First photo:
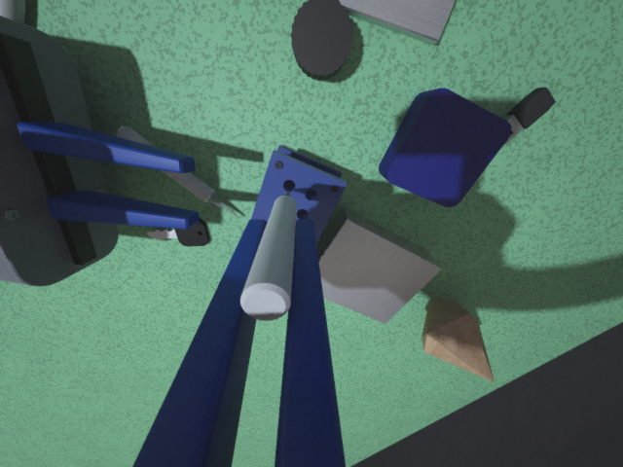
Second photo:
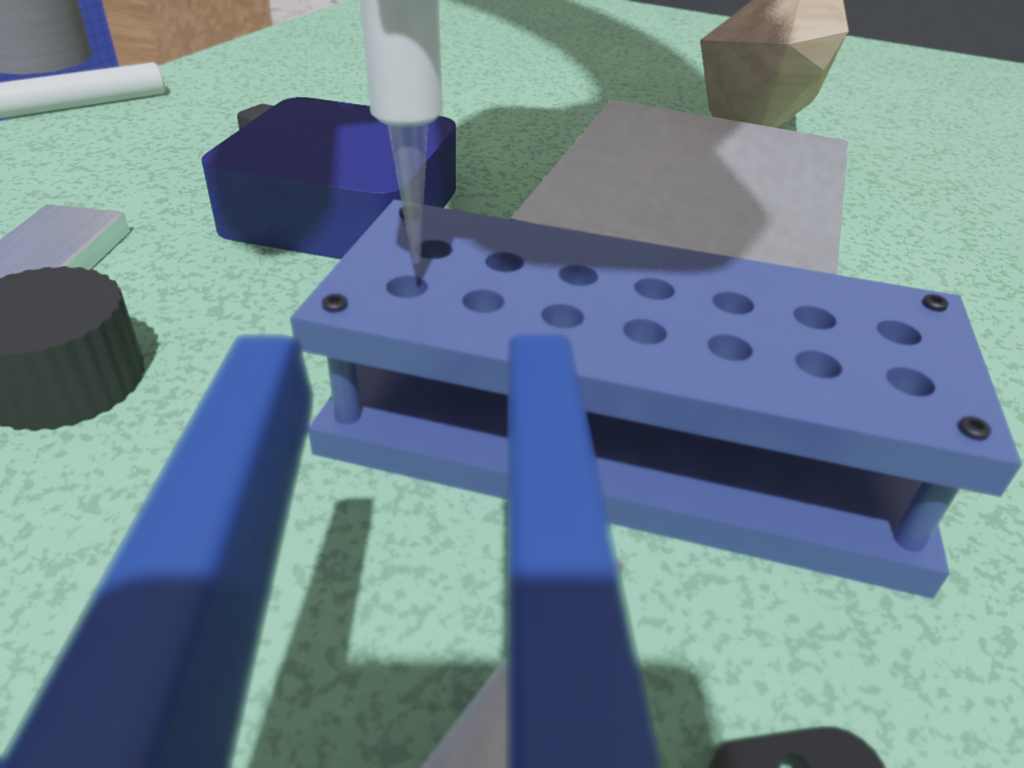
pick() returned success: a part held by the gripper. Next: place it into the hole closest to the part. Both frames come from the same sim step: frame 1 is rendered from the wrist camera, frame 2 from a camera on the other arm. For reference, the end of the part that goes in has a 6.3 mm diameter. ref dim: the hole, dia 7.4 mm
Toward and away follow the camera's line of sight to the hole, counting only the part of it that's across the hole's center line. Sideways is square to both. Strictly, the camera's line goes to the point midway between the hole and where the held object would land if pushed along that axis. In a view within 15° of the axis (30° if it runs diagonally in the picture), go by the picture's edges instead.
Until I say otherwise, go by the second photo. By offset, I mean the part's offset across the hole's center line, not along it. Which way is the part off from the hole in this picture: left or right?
right
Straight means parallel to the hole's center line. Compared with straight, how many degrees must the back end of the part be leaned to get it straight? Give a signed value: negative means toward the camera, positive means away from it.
-2°
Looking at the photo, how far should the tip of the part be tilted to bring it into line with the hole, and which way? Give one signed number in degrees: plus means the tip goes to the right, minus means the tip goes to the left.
-2°
